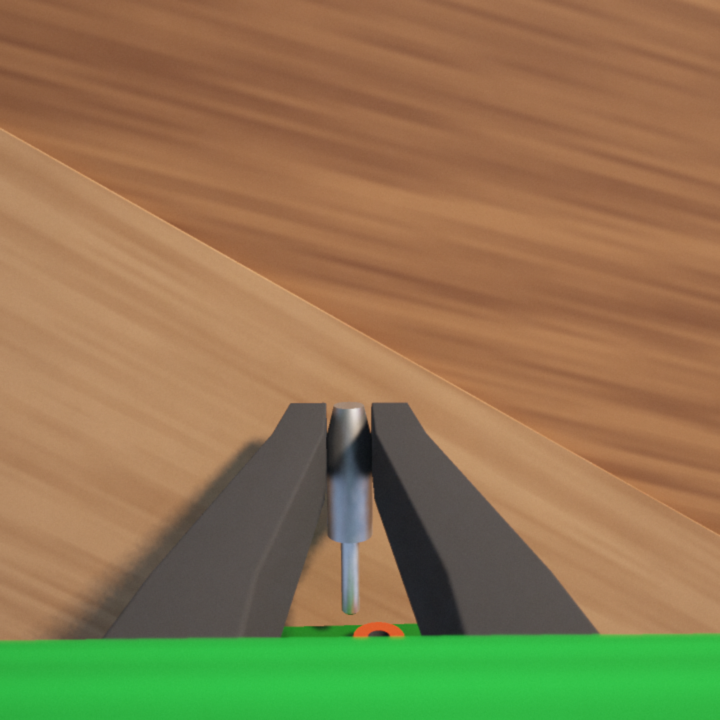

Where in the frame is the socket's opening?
(378, 636)

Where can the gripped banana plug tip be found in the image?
(350, 611)

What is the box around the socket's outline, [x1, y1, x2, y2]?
[367, 630, 390, 643]

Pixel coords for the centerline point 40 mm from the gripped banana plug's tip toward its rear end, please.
(348, 434)

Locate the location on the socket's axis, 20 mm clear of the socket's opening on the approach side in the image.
(379, 550)

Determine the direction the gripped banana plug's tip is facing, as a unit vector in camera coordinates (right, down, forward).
[0.01, 0.98, 0.18]

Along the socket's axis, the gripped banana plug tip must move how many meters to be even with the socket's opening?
0.0029 m

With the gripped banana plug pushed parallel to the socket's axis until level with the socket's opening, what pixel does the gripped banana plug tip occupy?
(350, 623)

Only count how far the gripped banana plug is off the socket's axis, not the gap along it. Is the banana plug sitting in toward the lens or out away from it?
out

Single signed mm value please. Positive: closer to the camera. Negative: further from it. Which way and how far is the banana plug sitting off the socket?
-4.9

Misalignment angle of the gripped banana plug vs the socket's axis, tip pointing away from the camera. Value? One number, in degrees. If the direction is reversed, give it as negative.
-3

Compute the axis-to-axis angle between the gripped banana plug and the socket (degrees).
3°
